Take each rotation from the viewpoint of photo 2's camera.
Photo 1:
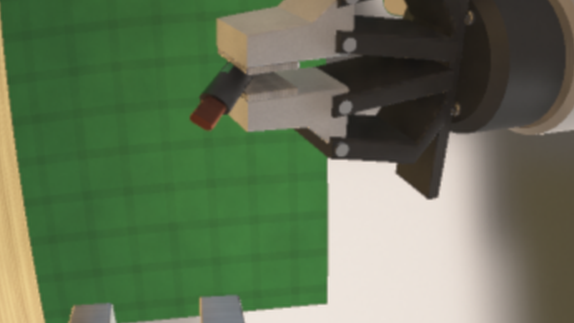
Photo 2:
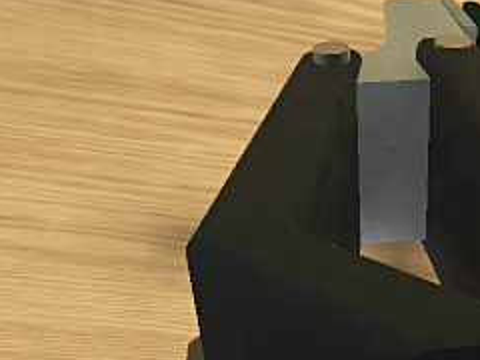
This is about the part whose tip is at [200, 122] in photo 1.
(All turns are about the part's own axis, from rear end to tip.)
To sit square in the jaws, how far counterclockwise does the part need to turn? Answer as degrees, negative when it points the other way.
-30
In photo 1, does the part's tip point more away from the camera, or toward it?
toward
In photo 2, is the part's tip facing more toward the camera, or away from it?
away
